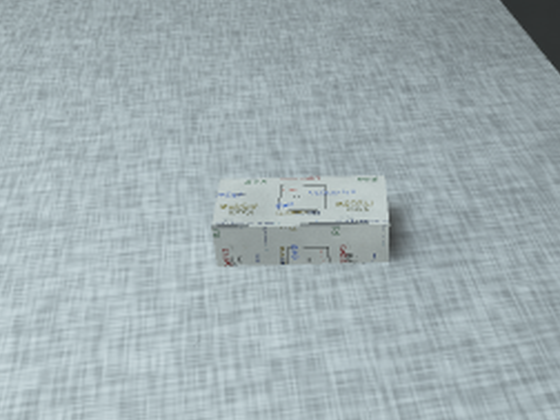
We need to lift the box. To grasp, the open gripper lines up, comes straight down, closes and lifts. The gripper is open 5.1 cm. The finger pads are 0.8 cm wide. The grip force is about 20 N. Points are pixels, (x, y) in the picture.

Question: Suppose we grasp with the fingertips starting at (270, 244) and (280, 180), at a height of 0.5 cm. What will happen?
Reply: A finger hits the box on the way in.
